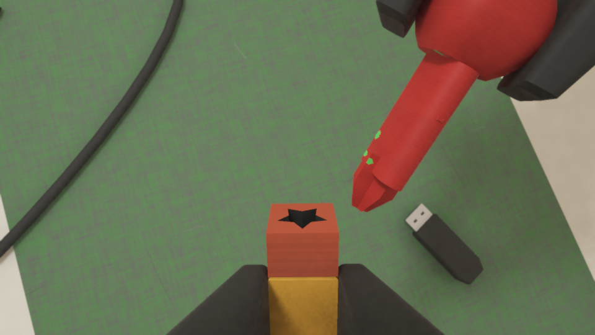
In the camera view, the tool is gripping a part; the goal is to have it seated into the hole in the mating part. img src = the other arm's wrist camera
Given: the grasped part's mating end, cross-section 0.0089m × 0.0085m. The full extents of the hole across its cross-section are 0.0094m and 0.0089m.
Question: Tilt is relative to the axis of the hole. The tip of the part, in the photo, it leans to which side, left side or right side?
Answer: left
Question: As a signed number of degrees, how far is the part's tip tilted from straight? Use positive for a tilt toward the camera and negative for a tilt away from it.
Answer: +3°
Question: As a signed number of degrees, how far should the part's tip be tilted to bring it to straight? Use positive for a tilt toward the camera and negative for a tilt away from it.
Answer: -3°
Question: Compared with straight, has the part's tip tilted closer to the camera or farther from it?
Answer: Closer to the camera.
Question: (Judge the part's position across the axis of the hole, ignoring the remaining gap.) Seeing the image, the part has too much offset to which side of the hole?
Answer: The right
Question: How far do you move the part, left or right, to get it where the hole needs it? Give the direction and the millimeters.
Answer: 11 mm left
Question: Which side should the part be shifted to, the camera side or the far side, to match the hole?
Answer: The camera side, 3 mm.
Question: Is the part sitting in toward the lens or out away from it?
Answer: out
